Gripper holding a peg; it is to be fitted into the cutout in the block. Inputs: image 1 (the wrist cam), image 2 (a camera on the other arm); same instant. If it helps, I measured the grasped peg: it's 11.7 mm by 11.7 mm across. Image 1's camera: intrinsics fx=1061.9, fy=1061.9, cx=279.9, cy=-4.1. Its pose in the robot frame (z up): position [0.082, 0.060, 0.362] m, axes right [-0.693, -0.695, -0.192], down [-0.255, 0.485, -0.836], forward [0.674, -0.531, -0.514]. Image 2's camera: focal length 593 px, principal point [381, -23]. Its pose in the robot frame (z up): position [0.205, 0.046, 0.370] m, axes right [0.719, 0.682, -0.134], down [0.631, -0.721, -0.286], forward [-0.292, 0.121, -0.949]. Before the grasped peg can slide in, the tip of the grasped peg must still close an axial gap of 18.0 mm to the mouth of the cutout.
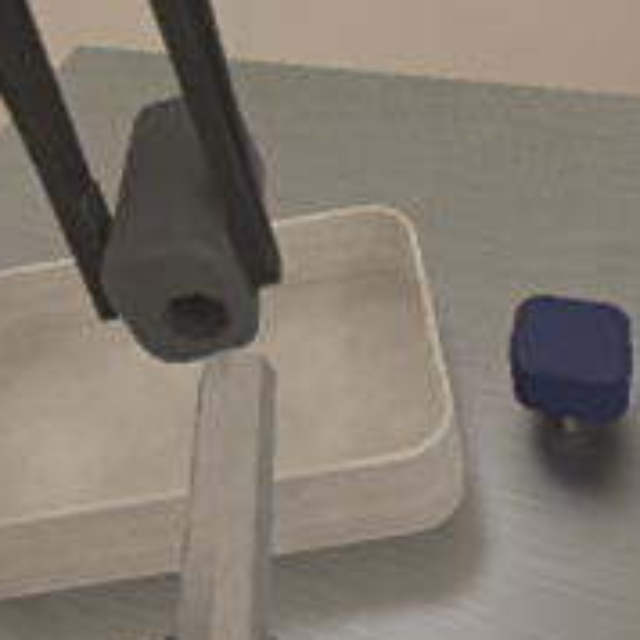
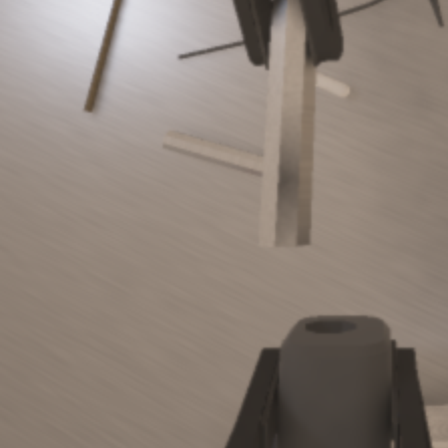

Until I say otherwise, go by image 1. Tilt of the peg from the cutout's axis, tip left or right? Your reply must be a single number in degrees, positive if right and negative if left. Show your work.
Tip at [237, 373]
30 mm back along its center line: [226, 556]
If it were straight, that would be at [226, 556]
The difference has a component of 0.0 px left
At about 7.21 px/mm, that's 0.0 / 7.21 = 0.0 mm
Its tail end leans asin(0.0 / 30) = 0° that way
Answer: 0
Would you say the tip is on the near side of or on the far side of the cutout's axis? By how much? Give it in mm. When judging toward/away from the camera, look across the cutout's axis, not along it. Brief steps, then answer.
Image 1: tip at [237, 373], cutout at [196, 318]
Image 2: tip at [284, 244], cutout at [330, 326]
Let g be the gap along the axis, d the offset away from image 1's camera, and s the offset to the right in image 1
s ≈ 7.8 mm
In image 1 it looks 8.0 mm out along the axis: 0.77 g + 0.64 d - 0.02 s = 8.0
In image 2 it looks 16.7 mm out along the axis: 0.98 g + 0.18 d + 0.1 s = 16.7
Solving: g = 17.8 mm, d = -8.7 mm
Answer: 8.7 mm to the near side
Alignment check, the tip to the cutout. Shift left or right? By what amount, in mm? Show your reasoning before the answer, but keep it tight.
Tip at [237, 373], cutout at [196, 318]
Gap along the axis ≈ 18.0 mm
Pushed straight in, it lands at [243, 287]
Its miss has a component of 43.6 px right
Scale that way ≈ 5.6 px/mm
Offset = 43.6 / 5.6 = 7.8 mm
Answer: 7.8 mm left
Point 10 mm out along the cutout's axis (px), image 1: [191, 364]
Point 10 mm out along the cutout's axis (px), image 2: [331, 278]
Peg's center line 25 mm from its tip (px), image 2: [289, 133]
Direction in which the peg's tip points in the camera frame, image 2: [0.00, 0.95, -0.31]
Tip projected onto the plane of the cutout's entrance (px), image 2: [280, 332]
